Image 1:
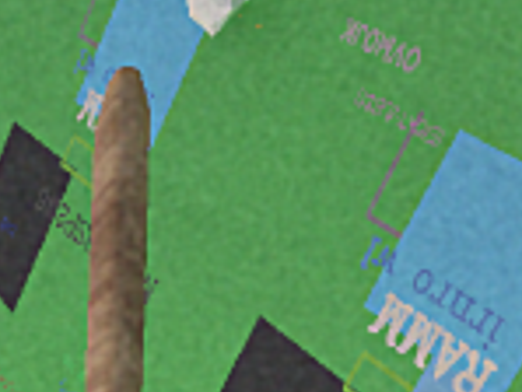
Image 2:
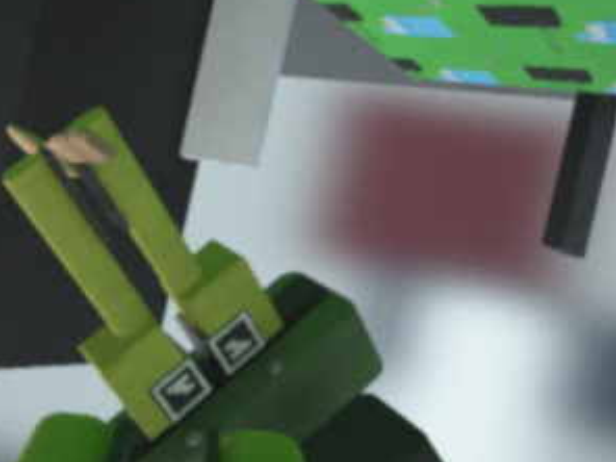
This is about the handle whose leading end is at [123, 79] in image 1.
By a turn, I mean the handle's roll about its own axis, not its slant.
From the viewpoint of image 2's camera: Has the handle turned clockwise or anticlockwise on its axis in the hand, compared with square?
anticlockwise
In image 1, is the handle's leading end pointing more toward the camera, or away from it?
away
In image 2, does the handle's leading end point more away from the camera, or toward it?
toward
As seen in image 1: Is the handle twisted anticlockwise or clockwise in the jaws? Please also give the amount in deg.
18.6° clockwise
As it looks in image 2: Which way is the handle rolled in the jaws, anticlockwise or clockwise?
anticlockwise
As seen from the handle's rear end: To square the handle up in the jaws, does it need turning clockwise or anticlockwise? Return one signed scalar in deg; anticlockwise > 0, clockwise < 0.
+18.6
